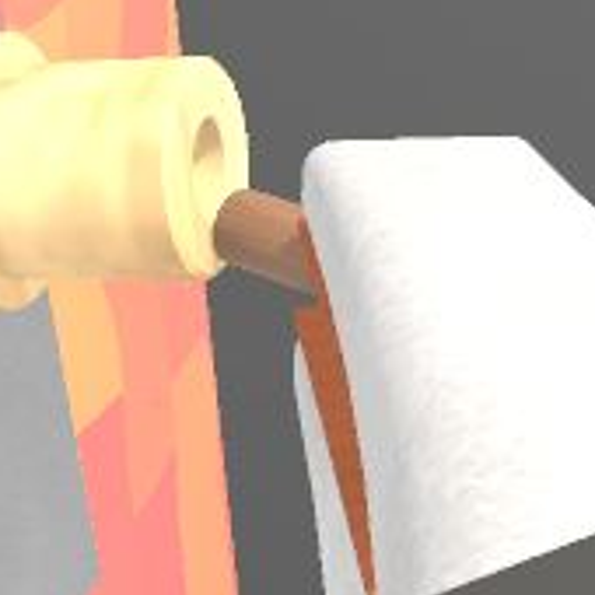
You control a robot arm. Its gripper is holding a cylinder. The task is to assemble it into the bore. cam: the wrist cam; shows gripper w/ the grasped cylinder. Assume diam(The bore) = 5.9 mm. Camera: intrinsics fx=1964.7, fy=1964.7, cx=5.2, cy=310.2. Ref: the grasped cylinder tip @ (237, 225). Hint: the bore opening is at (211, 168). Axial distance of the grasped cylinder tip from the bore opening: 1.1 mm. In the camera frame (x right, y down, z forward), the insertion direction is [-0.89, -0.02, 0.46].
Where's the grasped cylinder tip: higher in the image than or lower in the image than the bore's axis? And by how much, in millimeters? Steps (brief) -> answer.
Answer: Leading end at (237, 225), bore at (211, 168)
Gap along the axis ≈ 1.1 mm
Pushed straight in, it lands at (220, 225)
Its miss has a component of 57.2 px down in the image
Scale that way ≈ 16.67 px/mm
Offset = 57.2 / 16.67 = 3.4 mm
Answer: 3.4 mm lower
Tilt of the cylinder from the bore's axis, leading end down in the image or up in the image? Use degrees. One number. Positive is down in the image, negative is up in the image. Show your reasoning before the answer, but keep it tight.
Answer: Leading end at (237, 225)
10 mm back along its center line: (370, 270)
If it were straight, that would be at (400, 225)
The difference has a component of 43.9 px down in the image
At about 17.45 px/mm, that's 43.9 / 17.45 = 2.5 mm
Its rear end leans asin(2.5 / 10) = 14° that way, so its leading end points up in the image
Answer: -14
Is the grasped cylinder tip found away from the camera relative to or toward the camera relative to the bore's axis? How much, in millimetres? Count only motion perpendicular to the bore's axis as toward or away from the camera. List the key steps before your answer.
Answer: Leading end at (237, 225), bore at (211, 168)
Gap along the axis ≈ 1.1 mm
Pushed straight in, it lands at (220, 225)
Its miss has a component of 8.6 px away from the camera
Scale that way ≈ 5.99 px/mm
Offset = 8.6 / 5.99 = 1.4 mm
Answer: 1.4 mm away
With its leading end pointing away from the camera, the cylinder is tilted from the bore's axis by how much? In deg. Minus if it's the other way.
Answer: +19
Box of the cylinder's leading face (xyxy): [211, 188, 262, 262]
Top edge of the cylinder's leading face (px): (245, 188)
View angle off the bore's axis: 69°
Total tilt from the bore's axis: 24°
